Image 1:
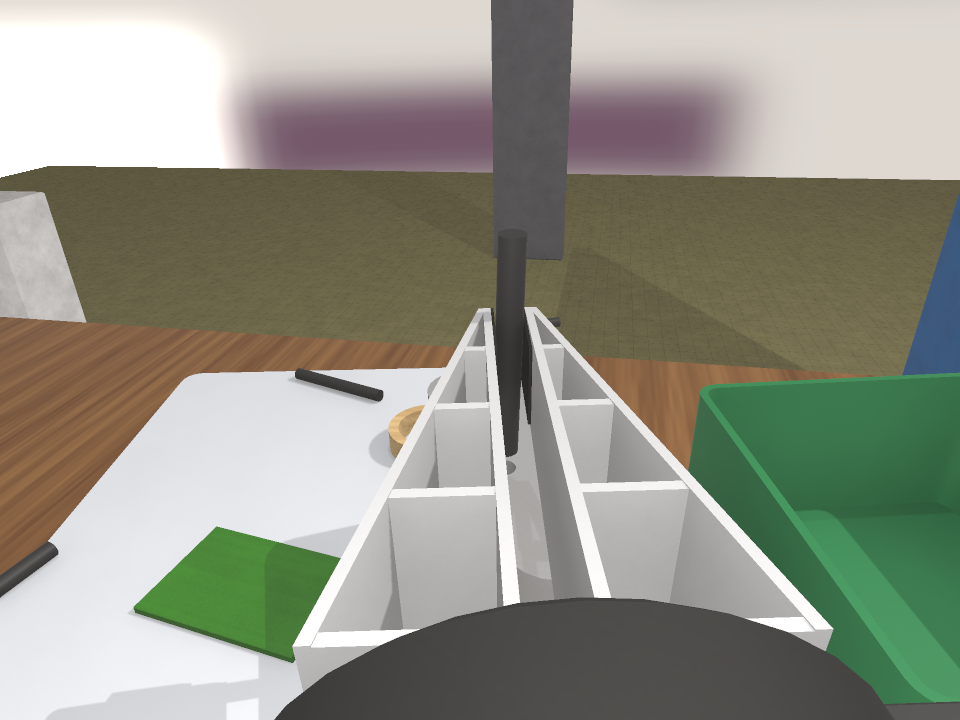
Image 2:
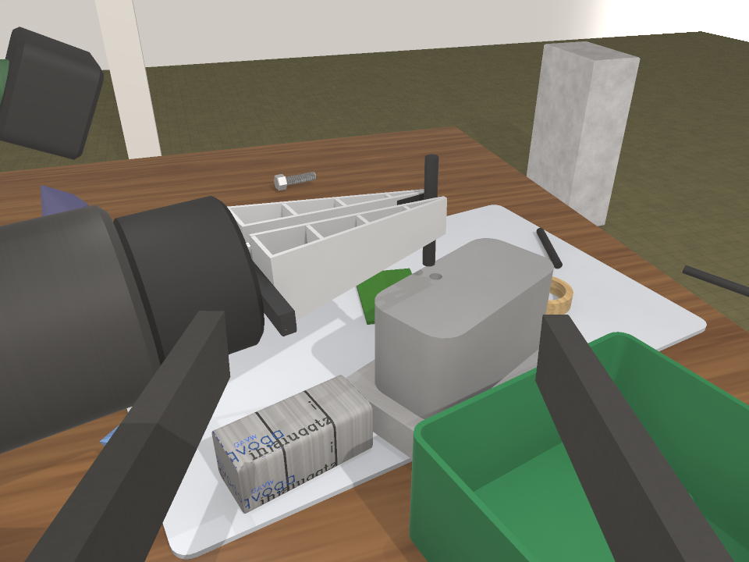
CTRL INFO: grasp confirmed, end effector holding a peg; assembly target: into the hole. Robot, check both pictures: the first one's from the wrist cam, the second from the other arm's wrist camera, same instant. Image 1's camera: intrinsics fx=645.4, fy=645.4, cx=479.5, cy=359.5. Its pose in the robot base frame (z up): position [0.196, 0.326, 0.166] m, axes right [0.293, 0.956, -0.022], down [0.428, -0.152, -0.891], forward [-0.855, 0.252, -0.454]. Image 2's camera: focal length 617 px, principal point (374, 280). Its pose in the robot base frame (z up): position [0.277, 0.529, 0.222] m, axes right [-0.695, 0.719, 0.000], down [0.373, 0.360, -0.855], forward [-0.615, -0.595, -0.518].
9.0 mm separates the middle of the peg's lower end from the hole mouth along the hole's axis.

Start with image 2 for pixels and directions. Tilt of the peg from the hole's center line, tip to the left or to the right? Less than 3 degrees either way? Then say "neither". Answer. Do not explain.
neither
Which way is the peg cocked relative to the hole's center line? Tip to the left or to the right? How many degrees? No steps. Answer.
Right, 1 degree
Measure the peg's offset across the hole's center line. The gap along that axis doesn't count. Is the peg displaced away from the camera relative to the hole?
No
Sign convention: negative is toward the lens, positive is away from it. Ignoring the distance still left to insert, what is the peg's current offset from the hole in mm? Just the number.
-3
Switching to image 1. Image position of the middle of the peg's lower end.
(505, 449)
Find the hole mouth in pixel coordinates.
(503, 467)
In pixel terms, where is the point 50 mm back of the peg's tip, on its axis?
(511, 253)
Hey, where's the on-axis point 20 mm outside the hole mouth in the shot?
(502, 400)
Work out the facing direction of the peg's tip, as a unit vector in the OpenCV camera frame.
[-0.01, 0.87, 0.49]
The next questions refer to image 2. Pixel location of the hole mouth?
(435, 276)
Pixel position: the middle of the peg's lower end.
(428, 263)
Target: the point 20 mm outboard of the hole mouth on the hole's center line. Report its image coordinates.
(437, 240)
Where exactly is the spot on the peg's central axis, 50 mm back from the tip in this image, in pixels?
(431, 166)
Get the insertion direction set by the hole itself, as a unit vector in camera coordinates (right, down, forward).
[0.00, 0.86, 0.52]
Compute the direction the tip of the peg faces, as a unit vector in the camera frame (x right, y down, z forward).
[0.02, 0.83, 0.56]
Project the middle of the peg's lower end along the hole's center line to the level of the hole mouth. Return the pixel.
(427, 279)
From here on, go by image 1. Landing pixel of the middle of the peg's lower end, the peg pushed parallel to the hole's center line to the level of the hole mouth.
(505, 479)
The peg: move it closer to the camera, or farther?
Farther
